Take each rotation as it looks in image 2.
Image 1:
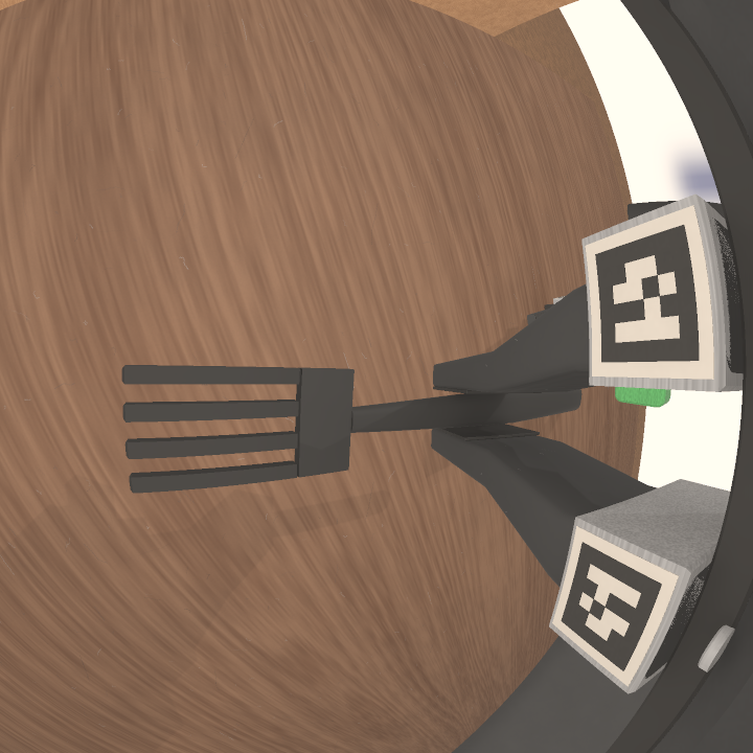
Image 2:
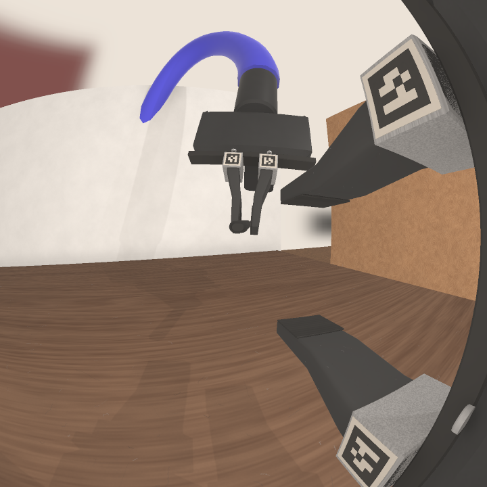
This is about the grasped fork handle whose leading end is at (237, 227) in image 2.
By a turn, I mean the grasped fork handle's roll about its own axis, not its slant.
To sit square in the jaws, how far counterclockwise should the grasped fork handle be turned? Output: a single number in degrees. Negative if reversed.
-5
